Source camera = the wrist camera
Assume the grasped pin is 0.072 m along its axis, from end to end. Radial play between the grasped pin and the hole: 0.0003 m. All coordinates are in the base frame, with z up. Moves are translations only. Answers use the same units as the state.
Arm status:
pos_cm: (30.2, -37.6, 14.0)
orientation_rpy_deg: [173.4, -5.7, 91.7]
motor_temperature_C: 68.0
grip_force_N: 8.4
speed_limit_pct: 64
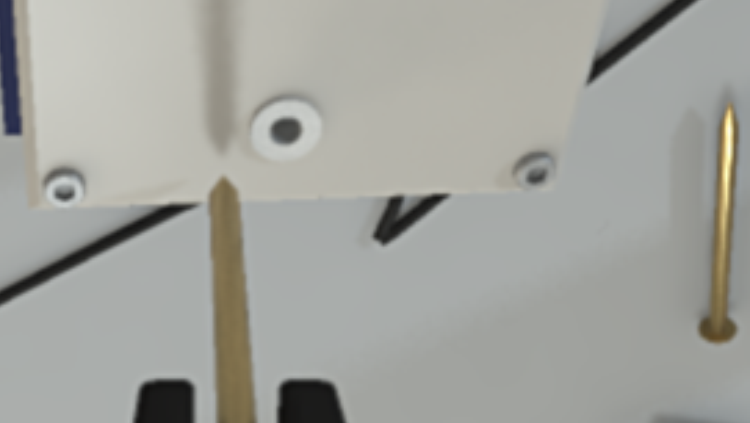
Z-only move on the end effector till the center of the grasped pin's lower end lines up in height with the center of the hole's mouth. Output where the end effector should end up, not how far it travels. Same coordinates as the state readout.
(30.2, -37.6, 13.8)
